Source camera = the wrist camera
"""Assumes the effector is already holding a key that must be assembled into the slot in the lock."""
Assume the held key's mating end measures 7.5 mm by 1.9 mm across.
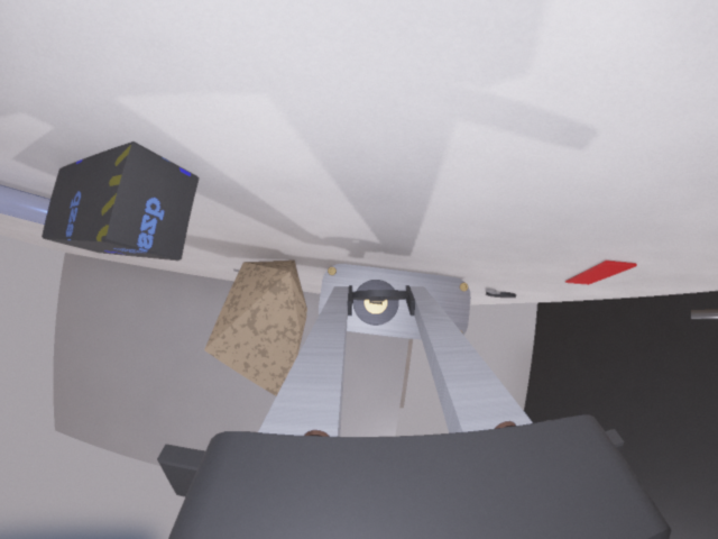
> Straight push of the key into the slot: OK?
Not yet. Roll the key 7° clockwise, as seen from its rear end. Then push it straight in.
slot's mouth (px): (375,302)
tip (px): (376,300)
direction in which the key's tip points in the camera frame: [0.00, 0.16, 0.99]
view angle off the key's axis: 5°
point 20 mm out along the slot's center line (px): (376,300)

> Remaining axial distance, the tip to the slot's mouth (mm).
Can't tell exactly when looking along the axis: about 7 to 29 mm. A look from the side would settle it.
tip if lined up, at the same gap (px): (376,301)
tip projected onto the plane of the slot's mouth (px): (376,302)
